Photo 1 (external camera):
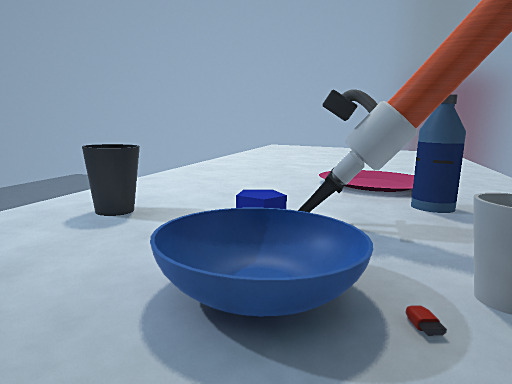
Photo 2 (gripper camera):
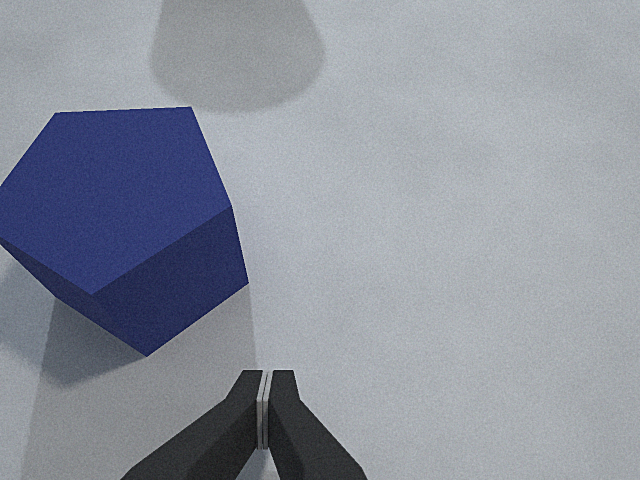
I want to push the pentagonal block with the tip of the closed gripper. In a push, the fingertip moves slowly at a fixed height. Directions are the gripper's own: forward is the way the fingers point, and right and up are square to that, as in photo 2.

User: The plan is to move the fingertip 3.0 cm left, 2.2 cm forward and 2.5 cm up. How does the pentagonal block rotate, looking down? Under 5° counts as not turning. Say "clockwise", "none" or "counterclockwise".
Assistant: none

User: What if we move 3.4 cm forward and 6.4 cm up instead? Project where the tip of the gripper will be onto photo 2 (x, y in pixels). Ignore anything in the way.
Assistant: [276, 153]

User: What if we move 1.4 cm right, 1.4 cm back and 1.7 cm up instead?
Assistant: [322, 351]

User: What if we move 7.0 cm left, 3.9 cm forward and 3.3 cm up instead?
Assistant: [67, 242]
